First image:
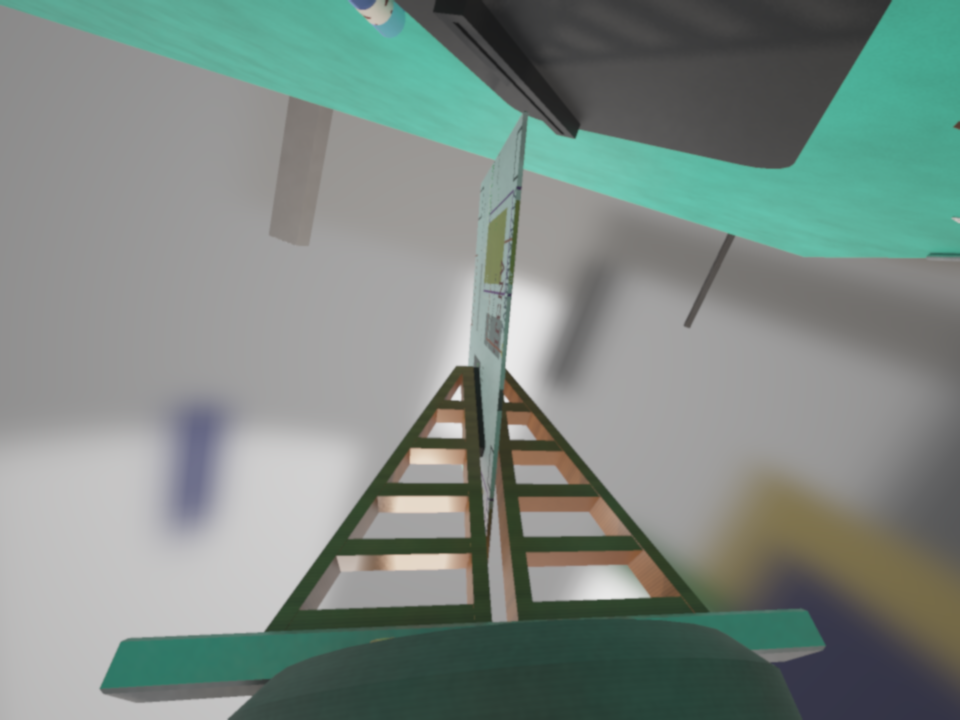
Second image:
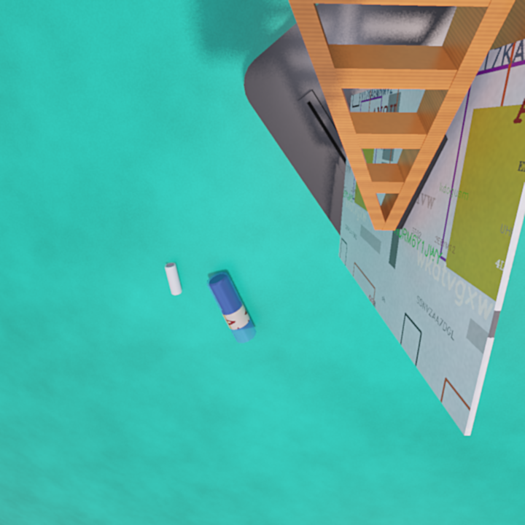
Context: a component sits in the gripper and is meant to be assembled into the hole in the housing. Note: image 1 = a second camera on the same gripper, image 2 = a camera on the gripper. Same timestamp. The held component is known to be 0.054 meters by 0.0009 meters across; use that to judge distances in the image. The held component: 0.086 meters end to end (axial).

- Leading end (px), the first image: [498, 157]
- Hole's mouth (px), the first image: [523, 93]
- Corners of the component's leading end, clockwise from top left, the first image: [521, 113], [526, 114], [484, 182], [481, 182]
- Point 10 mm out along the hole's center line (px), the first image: [508, 142]
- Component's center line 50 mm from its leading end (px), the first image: [481, 370]
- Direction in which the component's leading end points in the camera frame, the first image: [0.08, -0.98, -0.17]
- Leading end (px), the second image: [345, 181]
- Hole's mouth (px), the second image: [348, 166]
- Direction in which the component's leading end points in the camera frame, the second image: [-0.03, -0.34, 0.94]
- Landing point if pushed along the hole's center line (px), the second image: [345, 170]
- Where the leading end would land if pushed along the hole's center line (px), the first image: [517, 92]

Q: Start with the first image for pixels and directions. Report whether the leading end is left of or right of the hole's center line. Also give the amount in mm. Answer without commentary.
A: Left, 1 mm

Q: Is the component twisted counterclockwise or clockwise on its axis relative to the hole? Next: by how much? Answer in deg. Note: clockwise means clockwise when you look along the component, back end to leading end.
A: Clockwise, 36.4 degrees

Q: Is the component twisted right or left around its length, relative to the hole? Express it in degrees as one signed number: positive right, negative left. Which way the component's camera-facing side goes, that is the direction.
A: 36.4

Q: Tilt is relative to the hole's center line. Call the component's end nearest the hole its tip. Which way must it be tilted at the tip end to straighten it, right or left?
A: right

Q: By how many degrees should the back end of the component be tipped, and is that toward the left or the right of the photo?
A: 13.0°, toward the left.

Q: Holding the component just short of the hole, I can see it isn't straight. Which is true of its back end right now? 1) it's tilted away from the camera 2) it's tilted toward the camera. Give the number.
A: 2

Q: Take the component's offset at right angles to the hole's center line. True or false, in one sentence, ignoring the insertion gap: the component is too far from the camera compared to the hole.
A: True, it is too far from the camera.
